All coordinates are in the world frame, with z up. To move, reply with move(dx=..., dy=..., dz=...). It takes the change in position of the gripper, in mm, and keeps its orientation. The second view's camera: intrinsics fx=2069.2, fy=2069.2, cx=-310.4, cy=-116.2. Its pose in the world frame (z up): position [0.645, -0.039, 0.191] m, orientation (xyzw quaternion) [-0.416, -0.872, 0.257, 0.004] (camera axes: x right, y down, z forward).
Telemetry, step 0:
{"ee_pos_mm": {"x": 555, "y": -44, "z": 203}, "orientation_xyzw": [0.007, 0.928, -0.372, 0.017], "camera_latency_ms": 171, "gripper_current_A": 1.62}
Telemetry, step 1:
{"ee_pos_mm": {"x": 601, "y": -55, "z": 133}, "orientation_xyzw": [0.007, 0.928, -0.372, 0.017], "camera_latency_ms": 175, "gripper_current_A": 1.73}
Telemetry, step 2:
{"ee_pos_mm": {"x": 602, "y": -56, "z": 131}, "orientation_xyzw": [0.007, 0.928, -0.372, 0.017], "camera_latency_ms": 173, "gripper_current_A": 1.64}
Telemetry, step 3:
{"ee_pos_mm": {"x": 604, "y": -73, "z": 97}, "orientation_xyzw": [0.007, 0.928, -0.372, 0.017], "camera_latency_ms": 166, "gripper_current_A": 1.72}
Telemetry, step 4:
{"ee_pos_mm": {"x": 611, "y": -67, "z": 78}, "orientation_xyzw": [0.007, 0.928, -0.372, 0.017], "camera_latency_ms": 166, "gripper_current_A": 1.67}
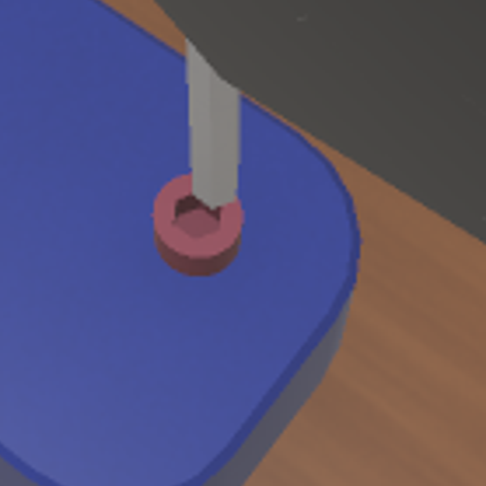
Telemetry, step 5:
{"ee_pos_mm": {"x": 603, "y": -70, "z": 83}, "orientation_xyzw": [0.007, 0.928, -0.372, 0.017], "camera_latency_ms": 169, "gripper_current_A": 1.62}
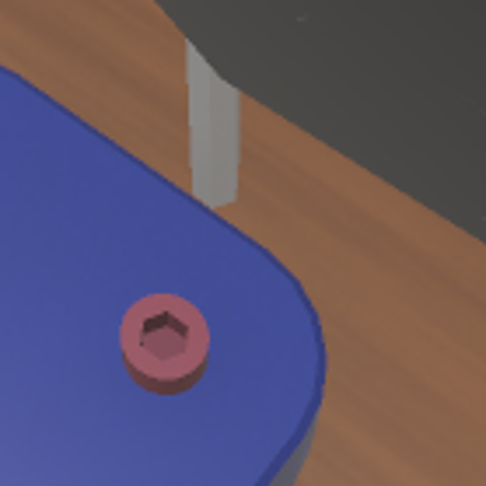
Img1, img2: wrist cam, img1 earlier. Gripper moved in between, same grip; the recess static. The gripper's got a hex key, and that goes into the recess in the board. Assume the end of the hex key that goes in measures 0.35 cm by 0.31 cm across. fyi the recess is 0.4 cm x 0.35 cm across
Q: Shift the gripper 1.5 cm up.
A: move(dx=0, dy=0, dz=15)
